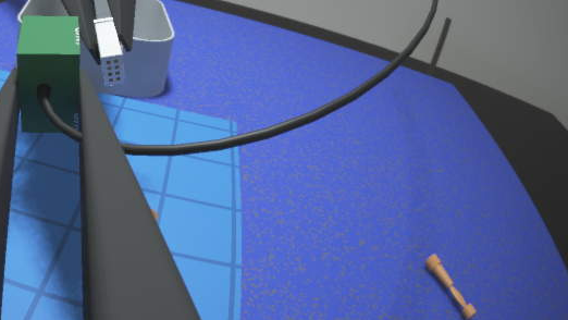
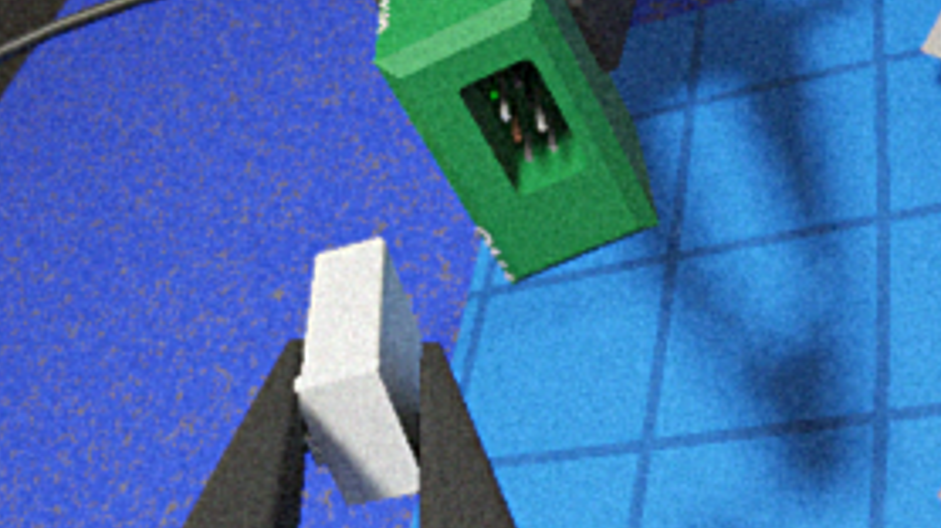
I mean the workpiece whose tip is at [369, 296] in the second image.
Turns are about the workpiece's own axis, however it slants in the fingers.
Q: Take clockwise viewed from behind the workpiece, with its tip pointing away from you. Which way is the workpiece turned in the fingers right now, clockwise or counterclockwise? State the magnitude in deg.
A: counterclockwise, 19°

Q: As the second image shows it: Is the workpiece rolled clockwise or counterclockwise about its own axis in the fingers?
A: counterclockwise

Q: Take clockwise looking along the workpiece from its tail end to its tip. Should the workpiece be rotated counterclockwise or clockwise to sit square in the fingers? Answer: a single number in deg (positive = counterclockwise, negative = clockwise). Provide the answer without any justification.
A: -19
